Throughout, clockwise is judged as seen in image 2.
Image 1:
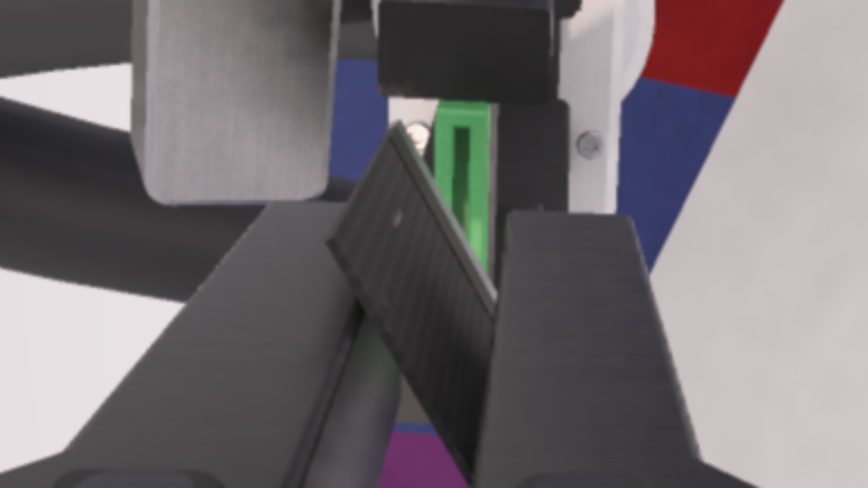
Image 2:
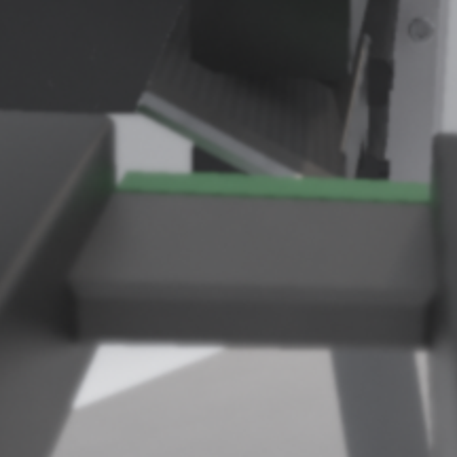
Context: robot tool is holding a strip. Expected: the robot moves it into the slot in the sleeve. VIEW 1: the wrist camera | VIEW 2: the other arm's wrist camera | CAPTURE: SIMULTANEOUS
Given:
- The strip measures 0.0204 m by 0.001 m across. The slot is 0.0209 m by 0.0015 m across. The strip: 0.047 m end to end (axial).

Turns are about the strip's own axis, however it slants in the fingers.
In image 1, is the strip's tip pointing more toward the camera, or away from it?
Away

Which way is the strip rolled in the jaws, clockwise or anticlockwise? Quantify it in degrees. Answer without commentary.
Clockwise, 29°
